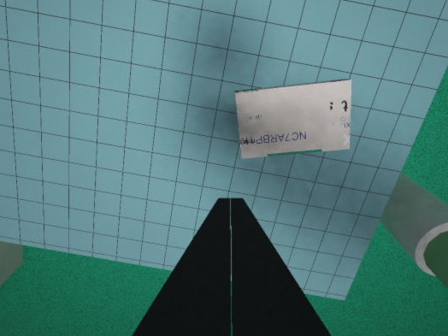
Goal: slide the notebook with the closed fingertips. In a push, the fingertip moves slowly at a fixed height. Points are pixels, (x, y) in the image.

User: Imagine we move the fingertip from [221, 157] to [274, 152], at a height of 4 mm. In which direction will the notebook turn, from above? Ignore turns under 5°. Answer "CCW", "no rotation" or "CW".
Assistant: CCW
